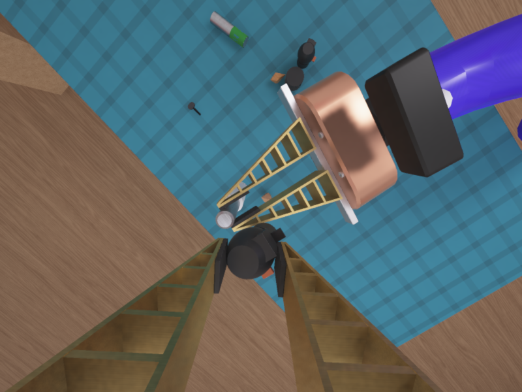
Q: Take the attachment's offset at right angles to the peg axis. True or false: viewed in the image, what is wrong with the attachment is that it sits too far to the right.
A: True

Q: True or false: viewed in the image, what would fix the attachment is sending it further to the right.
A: False

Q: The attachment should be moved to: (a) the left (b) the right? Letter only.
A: a

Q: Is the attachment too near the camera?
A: No

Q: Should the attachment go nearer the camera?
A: Yes

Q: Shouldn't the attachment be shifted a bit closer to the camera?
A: Yes

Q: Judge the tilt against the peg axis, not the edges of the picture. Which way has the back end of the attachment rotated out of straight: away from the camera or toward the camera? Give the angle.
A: Toward the camera, 6°

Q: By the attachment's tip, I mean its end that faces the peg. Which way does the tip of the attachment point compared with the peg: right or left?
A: Right

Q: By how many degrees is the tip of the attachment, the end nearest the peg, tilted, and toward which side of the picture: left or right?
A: 15° to the right
